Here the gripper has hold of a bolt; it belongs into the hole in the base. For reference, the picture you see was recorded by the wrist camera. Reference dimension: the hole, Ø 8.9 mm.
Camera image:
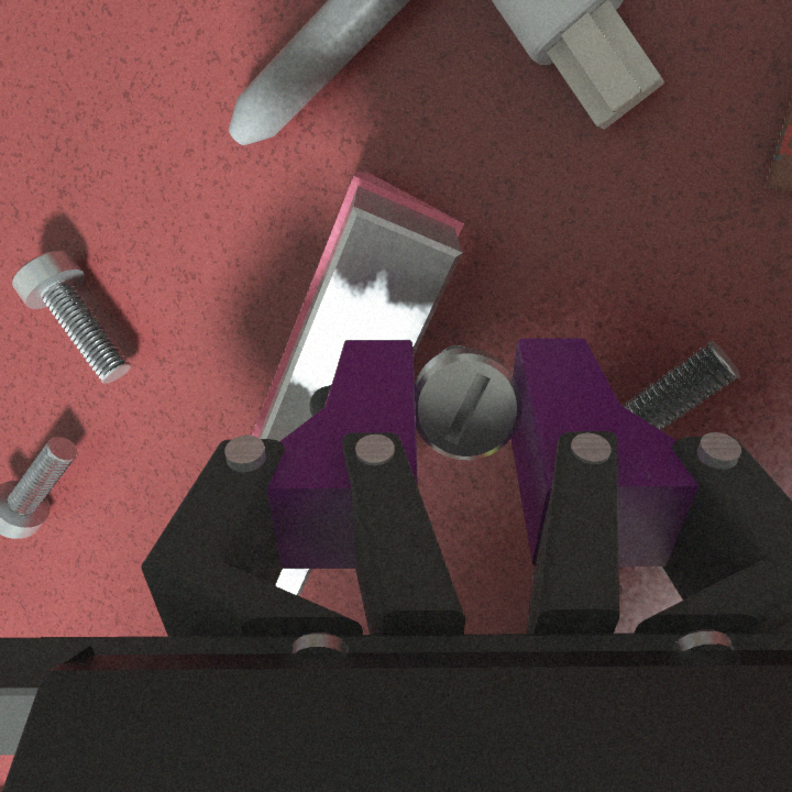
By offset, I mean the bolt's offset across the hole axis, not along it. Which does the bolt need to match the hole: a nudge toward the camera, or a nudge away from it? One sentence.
It needs a nudge away from the camera.
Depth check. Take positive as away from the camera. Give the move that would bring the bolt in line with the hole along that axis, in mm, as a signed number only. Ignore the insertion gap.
+9
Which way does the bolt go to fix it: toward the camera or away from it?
Away from the camera, 9 mm.
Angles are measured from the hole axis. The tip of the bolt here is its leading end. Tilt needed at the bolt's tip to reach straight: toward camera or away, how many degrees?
Toward, 13°
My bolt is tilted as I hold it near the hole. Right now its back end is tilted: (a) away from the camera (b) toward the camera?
b
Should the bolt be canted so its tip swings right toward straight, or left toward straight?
Left
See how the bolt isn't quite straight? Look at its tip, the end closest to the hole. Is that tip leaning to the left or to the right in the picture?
Right
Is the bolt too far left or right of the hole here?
right
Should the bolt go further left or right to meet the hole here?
left
